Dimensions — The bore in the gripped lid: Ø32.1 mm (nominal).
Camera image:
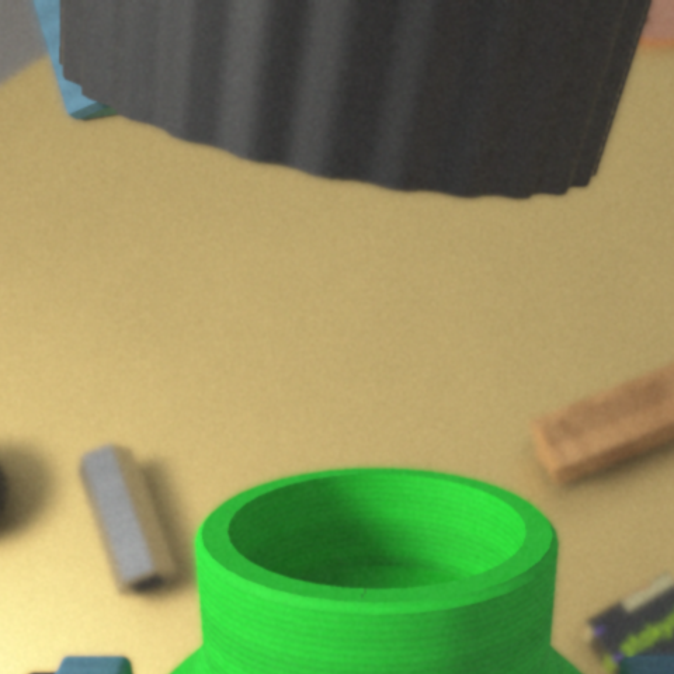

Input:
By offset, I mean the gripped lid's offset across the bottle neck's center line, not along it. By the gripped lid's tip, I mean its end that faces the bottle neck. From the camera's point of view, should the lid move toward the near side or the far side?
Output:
Toward the far side.
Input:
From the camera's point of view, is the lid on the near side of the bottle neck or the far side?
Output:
The near side.
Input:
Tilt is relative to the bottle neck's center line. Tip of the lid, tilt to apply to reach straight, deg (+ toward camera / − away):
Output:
13.0°
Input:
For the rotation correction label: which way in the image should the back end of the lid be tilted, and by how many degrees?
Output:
Left, 10.8°
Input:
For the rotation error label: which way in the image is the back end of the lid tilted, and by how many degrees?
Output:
Right, 10.8°
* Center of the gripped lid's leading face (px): (338, 107)
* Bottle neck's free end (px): (376, 522)
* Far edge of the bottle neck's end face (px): (374, 466)
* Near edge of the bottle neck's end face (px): (380, 602)
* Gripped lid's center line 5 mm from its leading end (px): (351, 29)
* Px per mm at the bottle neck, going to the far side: 4.5
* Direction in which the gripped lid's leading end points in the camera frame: [-0.19, 0.81, 0.55]
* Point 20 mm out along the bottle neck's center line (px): (377, 284)
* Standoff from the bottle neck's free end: 32.6 mm
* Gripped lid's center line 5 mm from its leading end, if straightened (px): (337, 27)
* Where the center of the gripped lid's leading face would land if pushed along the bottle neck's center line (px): (343, 533)
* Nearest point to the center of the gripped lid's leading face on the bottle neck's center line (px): (377, 108)
